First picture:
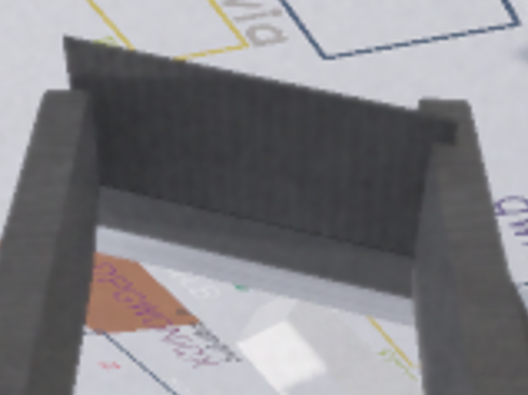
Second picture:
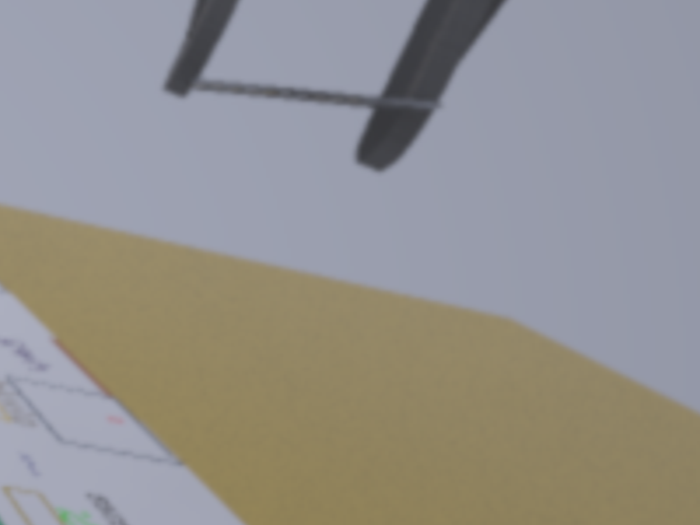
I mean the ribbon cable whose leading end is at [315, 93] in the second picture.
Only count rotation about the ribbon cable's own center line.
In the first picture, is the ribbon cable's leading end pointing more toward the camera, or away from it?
Away
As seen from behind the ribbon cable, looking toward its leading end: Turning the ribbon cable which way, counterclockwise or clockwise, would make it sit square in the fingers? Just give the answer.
Counterclockwise
